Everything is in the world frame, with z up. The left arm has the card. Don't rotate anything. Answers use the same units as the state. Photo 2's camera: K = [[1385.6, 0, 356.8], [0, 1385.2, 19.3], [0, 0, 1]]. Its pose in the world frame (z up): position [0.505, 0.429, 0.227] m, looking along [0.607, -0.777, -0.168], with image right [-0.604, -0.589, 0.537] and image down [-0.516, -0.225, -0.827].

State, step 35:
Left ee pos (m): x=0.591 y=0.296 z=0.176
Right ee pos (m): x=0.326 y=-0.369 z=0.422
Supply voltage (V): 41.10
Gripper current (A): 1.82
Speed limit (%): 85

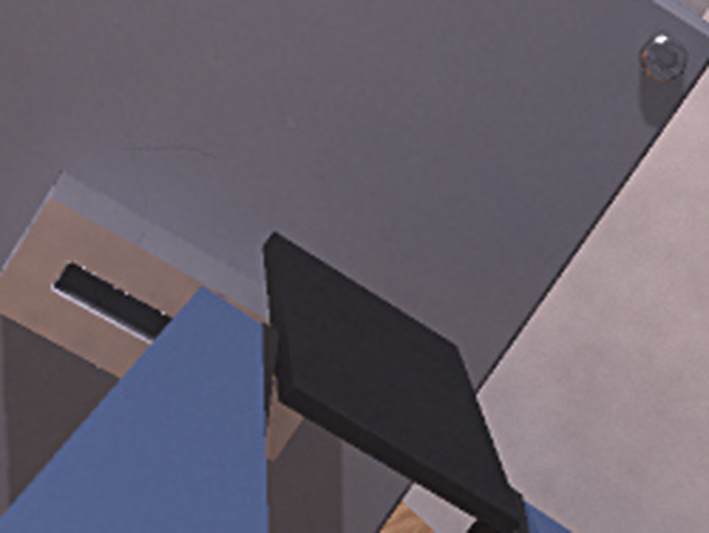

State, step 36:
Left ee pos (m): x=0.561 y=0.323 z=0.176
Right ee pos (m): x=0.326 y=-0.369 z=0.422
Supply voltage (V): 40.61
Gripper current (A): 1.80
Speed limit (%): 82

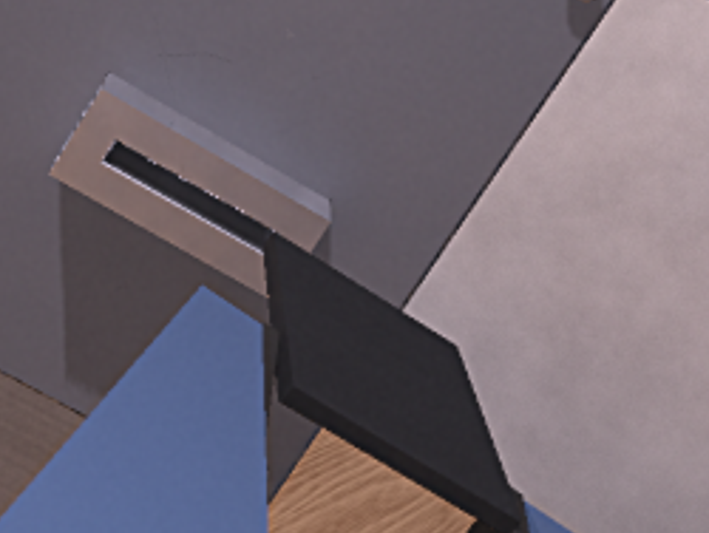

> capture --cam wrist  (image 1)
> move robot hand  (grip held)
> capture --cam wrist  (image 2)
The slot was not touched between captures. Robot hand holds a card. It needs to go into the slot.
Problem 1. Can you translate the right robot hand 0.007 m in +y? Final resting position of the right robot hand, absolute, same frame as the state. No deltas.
x=0.326 y=-0.362 z=0.422
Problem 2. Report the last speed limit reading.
82%
